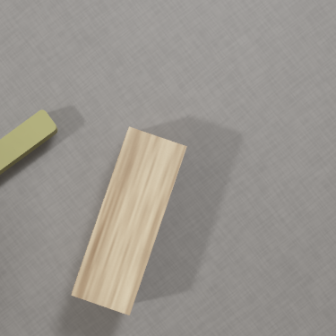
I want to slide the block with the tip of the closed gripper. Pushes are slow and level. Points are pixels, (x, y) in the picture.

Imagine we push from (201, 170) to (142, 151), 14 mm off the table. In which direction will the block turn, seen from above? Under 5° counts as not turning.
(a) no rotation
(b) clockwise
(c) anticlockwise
c
